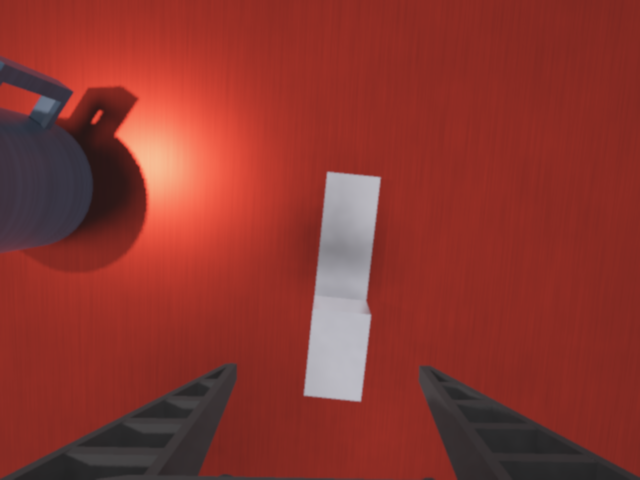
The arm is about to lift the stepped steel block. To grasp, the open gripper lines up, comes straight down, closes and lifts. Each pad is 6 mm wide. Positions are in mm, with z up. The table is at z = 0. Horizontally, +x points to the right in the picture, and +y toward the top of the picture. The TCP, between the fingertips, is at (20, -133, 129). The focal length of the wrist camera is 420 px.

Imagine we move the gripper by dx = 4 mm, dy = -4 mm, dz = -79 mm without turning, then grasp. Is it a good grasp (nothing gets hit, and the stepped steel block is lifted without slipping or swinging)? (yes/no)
no
